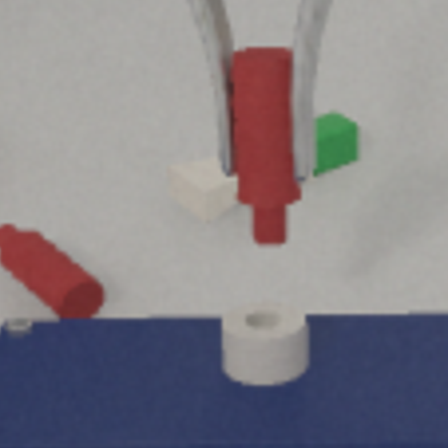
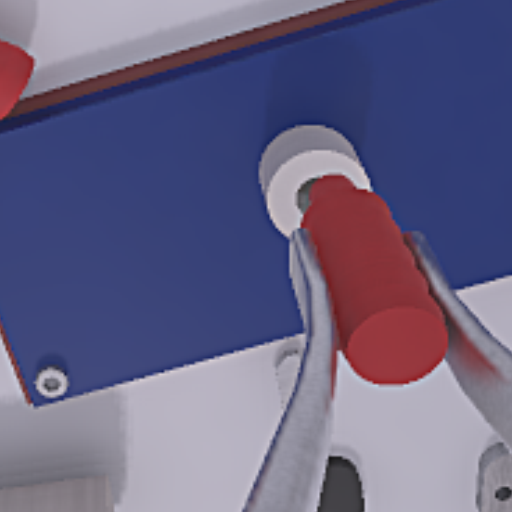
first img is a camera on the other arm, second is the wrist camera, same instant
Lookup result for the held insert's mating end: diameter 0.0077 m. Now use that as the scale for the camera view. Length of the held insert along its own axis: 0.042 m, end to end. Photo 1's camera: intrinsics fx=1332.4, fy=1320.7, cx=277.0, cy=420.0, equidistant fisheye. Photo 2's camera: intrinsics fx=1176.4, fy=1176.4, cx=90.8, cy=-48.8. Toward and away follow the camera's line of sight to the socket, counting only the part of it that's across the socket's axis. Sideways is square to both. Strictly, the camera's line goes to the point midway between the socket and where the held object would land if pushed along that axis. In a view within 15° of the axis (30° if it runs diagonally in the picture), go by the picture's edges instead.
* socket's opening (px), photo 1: (263, 319)
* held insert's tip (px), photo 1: (270, 239)
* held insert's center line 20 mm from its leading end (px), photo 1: (267, 153)
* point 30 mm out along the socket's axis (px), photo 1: (257, 191)
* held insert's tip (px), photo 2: (332, 194)
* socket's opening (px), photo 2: (319, 198)
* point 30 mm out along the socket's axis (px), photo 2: (353, 288)
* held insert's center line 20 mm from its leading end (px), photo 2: (359, 257)
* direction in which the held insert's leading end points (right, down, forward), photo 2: [0.00, -0.26, 0.97]
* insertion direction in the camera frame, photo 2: [0.02, -0.25, 0.97]
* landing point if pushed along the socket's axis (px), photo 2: (316, 154)
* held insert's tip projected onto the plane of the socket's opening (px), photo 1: (273, 303)

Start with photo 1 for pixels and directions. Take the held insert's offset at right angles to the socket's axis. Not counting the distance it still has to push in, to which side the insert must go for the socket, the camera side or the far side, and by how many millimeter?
To the camera side, 8 mm.

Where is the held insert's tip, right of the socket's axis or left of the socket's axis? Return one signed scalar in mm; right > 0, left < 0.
+2

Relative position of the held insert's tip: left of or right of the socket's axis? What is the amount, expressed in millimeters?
2 mm right
